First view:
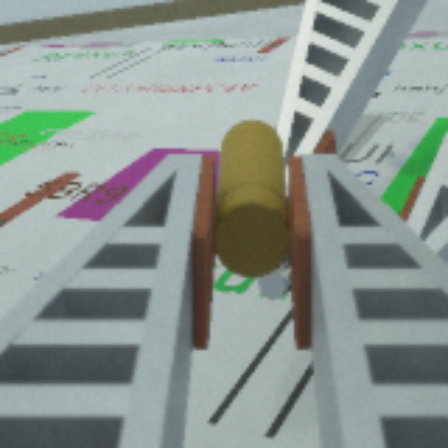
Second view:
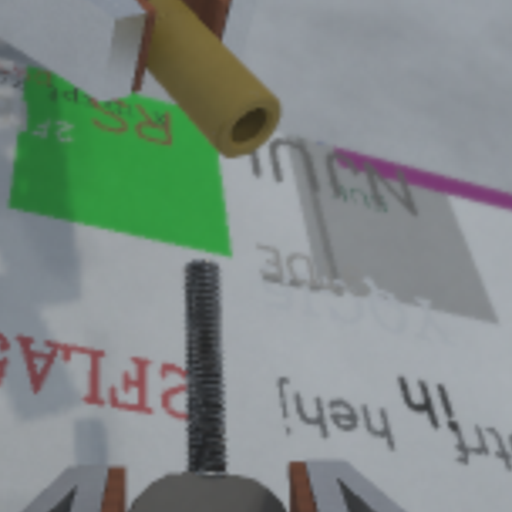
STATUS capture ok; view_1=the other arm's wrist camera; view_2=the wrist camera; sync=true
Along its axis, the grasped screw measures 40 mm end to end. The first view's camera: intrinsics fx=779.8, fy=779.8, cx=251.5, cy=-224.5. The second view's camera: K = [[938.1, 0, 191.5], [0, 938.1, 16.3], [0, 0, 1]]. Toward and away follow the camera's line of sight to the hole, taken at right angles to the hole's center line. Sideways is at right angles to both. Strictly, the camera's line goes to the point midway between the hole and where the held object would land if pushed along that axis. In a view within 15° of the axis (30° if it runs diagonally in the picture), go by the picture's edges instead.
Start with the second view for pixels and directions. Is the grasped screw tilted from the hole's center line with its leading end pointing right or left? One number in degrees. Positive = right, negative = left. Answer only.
32.4
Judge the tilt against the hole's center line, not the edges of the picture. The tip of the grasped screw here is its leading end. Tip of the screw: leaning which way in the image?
Right
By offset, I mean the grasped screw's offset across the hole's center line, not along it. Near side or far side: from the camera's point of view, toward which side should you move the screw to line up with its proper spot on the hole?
Near side
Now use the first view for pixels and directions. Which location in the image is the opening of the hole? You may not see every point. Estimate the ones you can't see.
(251, 149)
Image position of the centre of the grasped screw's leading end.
(270, 283)
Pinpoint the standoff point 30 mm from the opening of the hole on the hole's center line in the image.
(251, 77)
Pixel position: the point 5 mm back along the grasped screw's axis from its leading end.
(283, 275)
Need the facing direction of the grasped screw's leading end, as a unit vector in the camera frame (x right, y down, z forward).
[-0.45, -0.30, -0.84]
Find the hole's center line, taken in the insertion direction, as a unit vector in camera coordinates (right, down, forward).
[0.00, 0.00, -1.00]
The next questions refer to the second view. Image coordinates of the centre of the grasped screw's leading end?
(202, 266)
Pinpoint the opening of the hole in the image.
(250, 128)
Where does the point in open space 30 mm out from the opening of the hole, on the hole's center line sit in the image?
(414, 306)
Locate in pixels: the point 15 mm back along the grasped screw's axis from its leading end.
(204, 379)
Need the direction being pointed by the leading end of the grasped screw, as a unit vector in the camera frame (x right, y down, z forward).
[-0.02, -0.77, 0.64]
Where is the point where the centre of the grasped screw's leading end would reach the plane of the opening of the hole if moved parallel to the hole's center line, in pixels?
(196, 259)
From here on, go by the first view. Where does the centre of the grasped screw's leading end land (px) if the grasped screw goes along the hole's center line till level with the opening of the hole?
(270, 288)
